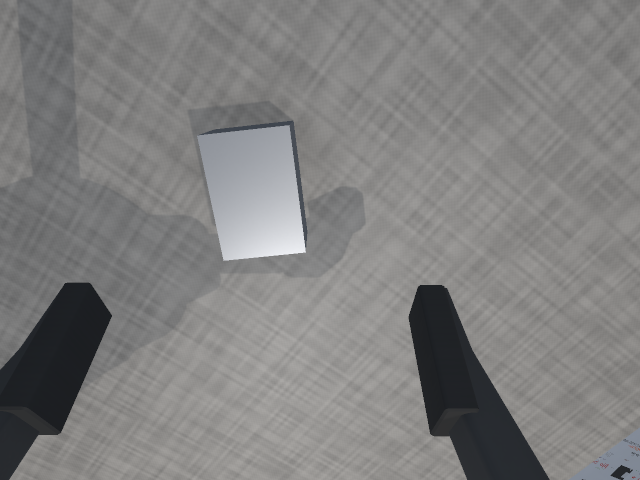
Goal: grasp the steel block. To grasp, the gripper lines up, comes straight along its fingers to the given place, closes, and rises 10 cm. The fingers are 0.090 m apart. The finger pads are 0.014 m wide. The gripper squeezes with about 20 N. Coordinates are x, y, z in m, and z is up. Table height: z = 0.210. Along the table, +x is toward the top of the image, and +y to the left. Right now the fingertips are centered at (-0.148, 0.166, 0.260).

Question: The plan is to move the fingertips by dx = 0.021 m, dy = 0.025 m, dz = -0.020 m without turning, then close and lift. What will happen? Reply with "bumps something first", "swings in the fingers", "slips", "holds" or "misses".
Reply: misses
